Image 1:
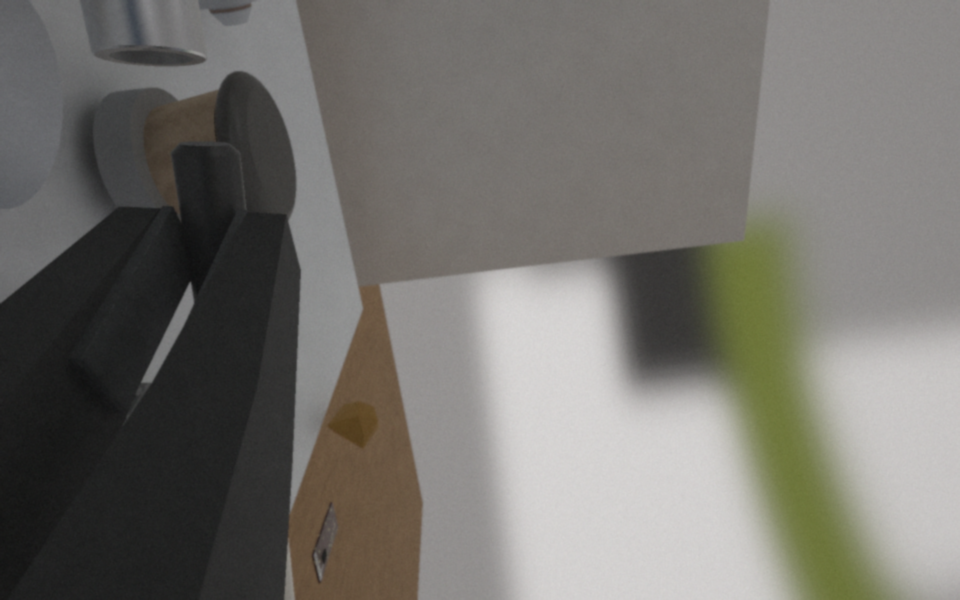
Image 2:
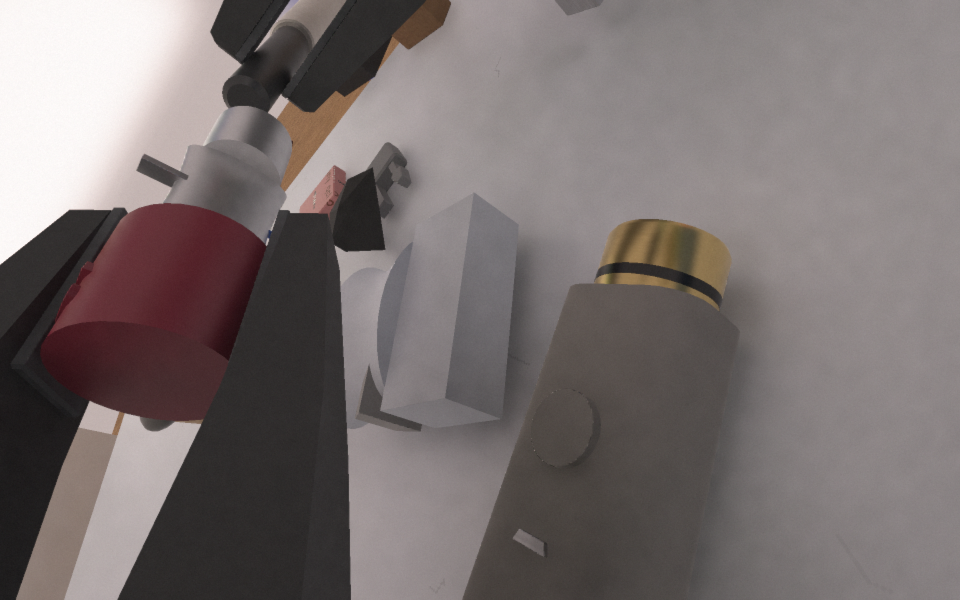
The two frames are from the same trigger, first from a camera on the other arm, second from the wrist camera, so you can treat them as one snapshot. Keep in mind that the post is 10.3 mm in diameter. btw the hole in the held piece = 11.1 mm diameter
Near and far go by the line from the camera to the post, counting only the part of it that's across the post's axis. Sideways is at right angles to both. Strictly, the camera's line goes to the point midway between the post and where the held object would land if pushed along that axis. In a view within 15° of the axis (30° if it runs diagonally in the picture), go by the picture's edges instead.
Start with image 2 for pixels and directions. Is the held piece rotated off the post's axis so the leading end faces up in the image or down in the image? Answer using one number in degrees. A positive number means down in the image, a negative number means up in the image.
-9

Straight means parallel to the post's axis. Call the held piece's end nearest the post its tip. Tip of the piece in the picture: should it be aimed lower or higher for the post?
lower

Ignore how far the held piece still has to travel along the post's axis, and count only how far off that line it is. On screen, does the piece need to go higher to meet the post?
Yes

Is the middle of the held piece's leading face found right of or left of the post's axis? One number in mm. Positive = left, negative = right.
-4.6

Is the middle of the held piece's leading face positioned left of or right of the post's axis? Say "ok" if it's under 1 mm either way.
Right
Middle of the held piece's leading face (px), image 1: [152, 57]
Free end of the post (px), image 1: [205, 143]
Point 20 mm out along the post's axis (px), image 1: [186, 5]
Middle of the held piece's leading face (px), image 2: [254, 139]
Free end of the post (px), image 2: [244, 100]
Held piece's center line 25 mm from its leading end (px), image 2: [220, 215]
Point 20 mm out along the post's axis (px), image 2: [214, 137]
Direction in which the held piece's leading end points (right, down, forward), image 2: [-0.04, -0.75, 0.65]
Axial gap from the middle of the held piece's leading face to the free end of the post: 12.4 mm
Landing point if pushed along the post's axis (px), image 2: [269, 117]
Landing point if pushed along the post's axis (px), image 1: [165, 141]
